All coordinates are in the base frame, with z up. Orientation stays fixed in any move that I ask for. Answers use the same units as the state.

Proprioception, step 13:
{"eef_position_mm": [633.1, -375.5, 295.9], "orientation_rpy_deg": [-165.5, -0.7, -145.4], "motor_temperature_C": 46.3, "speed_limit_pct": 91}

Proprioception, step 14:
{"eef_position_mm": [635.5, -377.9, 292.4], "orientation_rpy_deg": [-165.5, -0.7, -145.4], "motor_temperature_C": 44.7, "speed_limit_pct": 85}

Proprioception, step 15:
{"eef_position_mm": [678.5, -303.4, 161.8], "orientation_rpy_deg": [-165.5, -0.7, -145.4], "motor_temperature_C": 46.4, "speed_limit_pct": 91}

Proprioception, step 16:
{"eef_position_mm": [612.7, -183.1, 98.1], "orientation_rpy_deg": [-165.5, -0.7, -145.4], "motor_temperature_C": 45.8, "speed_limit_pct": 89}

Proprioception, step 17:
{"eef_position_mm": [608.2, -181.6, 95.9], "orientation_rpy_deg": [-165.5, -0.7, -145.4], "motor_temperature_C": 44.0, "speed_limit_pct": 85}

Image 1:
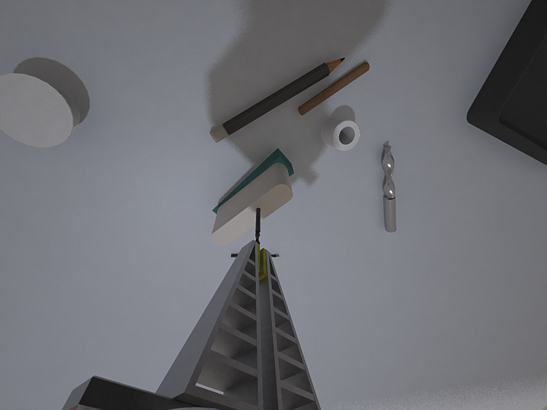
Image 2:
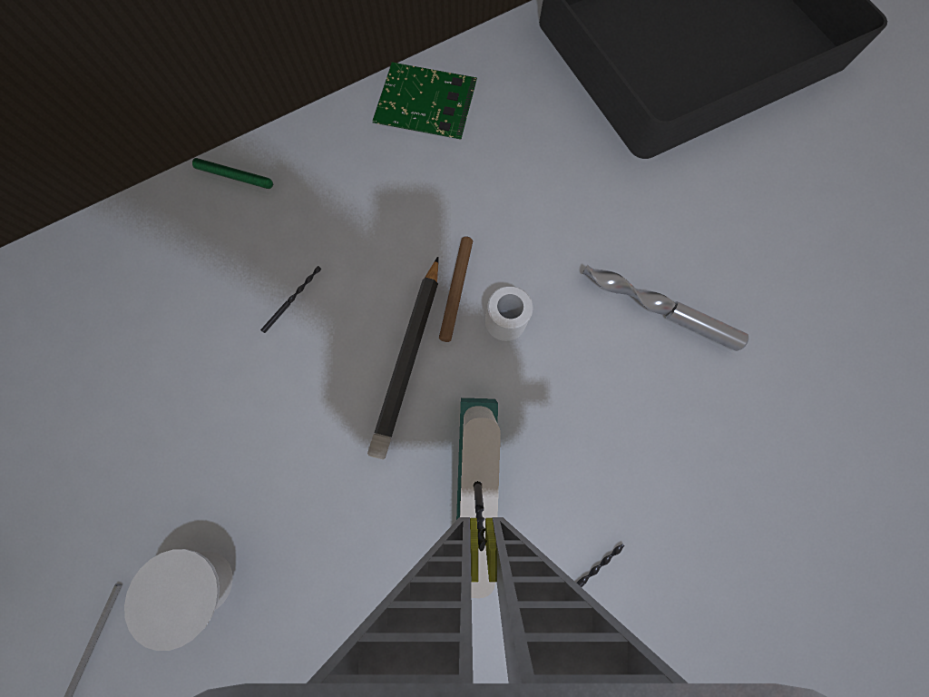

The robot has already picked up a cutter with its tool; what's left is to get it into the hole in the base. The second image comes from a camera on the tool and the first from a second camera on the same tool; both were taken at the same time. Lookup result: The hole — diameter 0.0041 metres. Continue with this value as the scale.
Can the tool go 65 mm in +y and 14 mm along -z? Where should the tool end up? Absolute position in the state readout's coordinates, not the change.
[608.2, -116.6, 81.9]
